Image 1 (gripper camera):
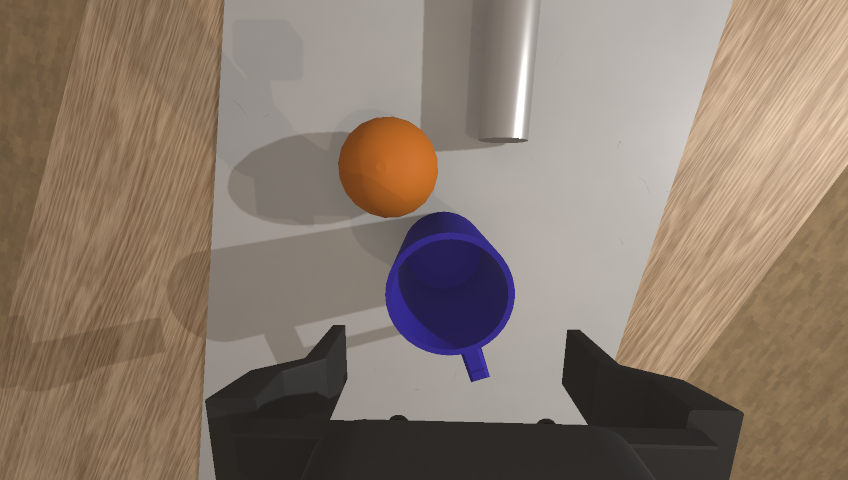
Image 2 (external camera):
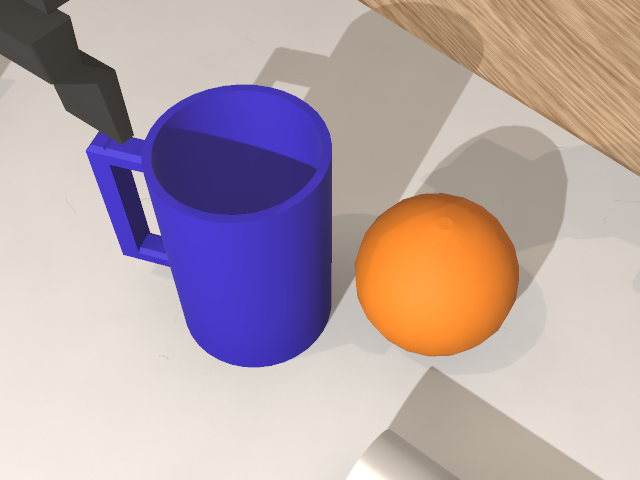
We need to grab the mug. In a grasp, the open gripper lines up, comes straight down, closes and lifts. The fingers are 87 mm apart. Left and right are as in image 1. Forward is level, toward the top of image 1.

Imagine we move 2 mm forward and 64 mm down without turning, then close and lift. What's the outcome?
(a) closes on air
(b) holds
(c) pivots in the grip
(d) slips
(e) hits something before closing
b

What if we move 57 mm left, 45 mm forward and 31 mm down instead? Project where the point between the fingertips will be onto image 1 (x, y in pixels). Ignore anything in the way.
[331, 230]

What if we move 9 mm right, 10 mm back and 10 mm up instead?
[479, 394]

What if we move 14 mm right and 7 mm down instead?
[485, 346]

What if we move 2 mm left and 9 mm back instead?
[448, 374]
